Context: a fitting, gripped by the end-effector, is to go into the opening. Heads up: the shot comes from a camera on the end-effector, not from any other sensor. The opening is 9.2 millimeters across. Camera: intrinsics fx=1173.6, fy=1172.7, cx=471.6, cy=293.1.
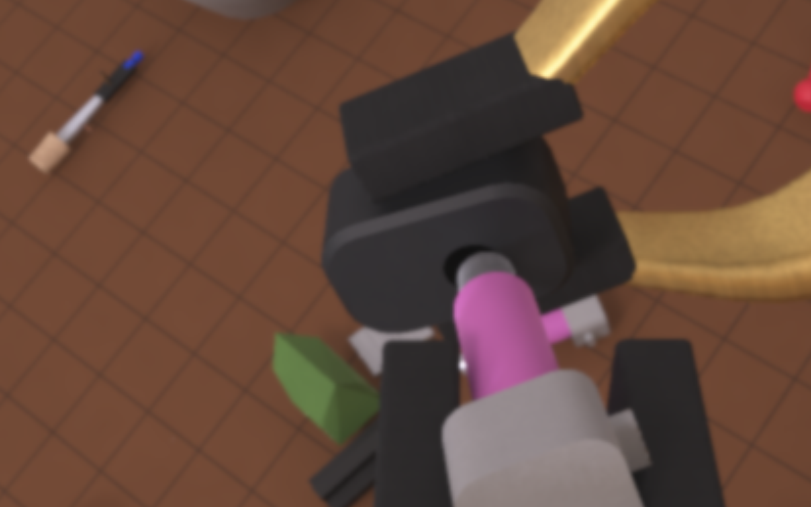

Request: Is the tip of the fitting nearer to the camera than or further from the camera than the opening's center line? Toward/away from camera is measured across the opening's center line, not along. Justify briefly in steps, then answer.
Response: Tip at (485, 276), opening at (474, 268)
Gap along the axis ≈ 1.3 mm
Pushed straight in, it lands at (485, 271)
Its miss has a component of 3.1 px further from the camera
Scale that way ≈ 5.04 px/mm
Offset = 3.1 / 5.04 = 0.6 mm
Answer: further
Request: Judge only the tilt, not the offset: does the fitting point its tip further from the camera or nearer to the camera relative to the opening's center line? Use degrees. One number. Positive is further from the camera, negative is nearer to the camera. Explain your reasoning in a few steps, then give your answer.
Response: If it were straight, the fitting would be seen about 43° from end-on
It's seen about 28° from end-on
Its tail end leans 43 - 28 = 15° nearer to the camera, so its tip points further from the camera
Answer: 15
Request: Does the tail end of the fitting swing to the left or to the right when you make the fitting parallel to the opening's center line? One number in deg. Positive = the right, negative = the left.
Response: -6
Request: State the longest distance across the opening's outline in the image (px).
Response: 62
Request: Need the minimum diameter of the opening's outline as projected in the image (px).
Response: 46
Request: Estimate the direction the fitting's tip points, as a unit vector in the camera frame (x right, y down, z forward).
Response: [-0.12, -0.46, 0.88]
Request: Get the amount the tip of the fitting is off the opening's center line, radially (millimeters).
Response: 1.8
